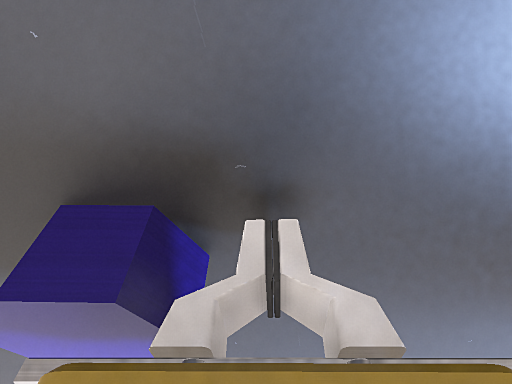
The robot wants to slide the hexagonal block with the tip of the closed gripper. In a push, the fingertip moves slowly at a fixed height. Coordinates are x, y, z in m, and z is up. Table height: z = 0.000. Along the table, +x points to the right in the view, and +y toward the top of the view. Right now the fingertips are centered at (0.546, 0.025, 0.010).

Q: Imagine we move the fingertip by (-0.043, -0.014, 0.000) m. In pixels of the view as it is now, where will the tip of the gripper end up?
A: (162, 261)

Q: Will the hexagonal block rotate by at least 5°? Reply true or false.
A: false
